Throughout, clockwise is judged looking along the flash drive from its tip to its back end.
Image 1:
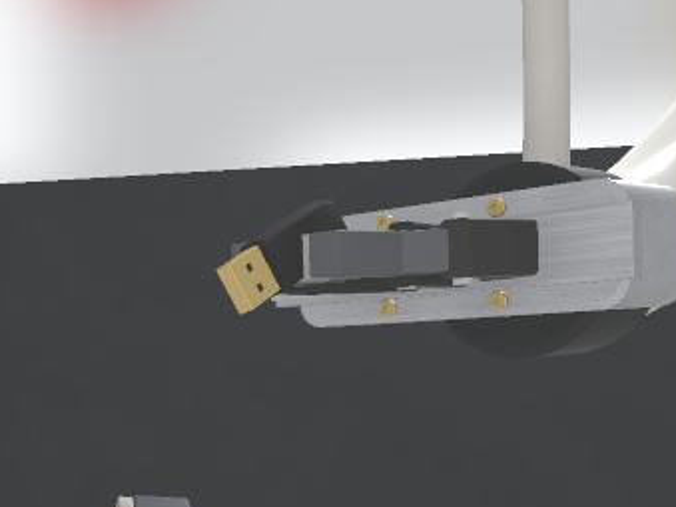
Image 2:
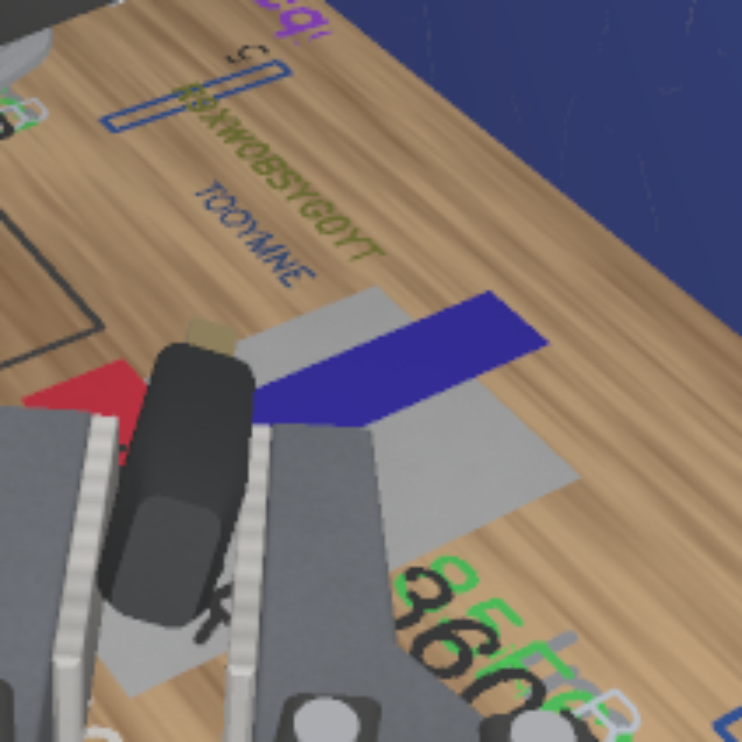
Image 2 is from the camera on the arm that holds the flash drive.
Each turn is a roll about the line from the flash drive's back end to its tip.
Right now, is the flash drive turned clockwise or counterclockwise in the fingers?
counterclockwise
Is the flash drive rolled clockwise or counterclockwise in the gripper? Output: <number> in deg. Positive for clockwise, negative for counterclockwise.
-14
